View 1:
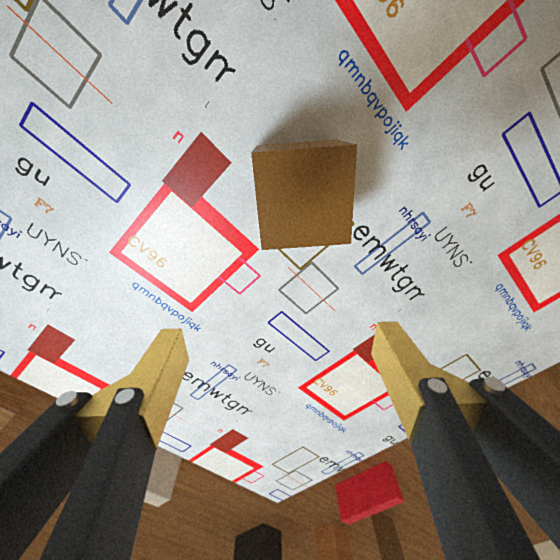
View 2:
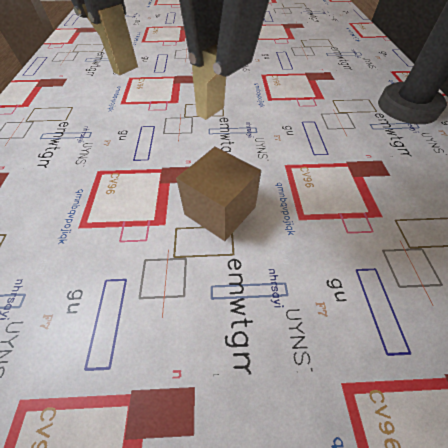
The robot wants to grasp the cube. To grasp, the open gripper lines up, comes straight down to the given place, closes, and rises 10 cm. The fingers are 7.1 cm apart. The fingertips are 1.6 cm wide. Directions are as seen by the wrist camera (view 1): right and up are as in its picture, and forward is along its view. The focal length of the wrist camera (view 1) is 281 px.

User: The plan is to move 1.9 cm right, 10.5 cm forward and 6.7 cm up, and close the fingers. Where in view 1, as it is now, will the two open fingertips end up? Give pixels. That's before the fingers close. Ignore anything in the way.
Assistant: (258, 223) and (352, 220)

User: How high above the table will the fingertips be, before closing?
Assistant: 2.0 cm

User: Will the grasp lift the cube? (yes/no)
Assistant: yes

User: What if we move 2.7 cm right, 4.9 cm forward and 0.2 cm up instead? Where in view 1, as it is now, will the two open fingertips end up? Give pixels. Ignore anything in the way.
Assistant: (264, 320) and (392, 316)

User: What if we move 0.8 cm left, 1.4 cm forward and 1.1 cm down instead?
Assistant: (178, 364) and (344, 358)

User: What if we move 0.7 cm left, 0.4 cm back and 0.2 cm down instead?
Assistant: (163, 354) and (358, 347)

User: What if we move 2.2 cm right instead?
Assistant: (244, 345) and (432, 338)
